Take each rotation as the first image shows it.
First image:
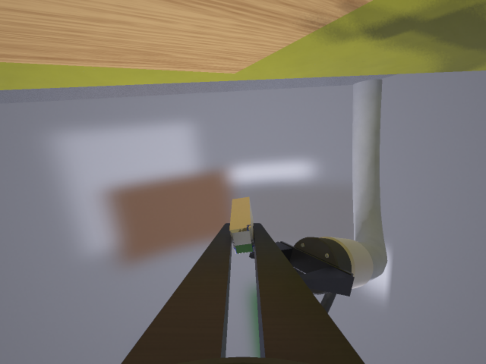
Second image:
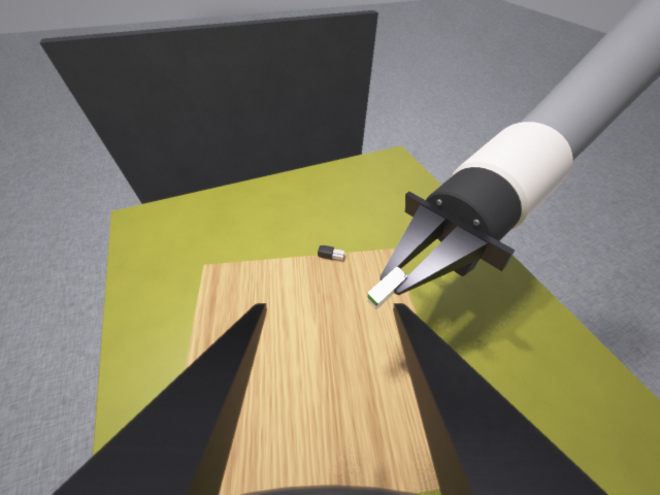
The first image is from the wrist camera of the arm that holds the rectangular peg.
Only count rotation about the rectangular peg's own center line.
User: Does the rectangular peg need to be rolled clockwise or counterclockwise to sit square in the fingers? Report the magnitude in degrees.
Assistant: clockwise, 10°
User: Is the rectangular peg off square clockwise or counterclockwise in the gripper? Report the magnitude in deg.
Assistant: counterclockwise, 10°
